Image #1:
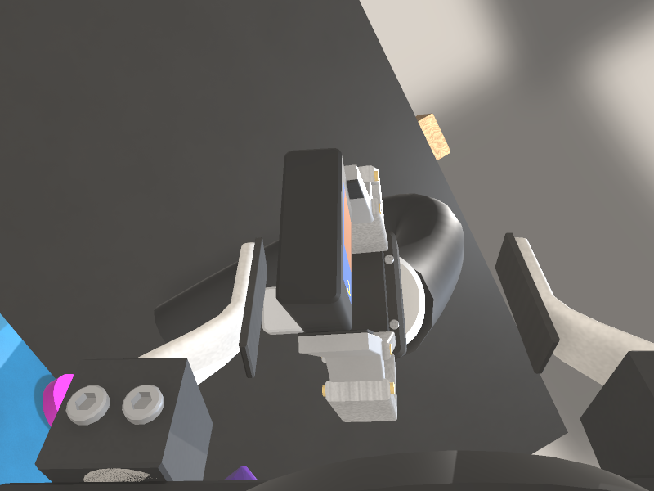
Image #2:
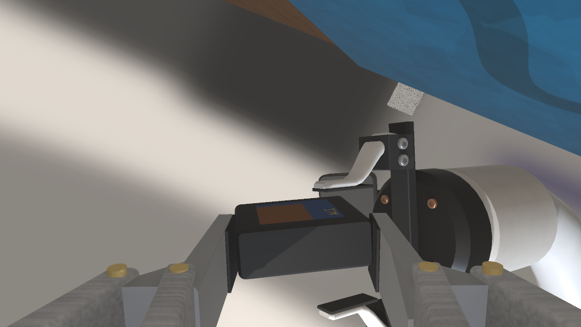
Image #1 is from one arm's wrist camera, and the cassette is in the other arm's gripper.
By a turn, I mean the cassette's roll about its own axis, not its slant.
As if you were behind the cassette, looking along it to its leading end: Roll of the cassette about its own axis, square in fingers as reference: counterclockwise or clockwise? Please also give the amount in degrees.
Counterclockwise, 3°
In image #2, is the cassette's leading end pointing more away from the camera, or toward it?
Away
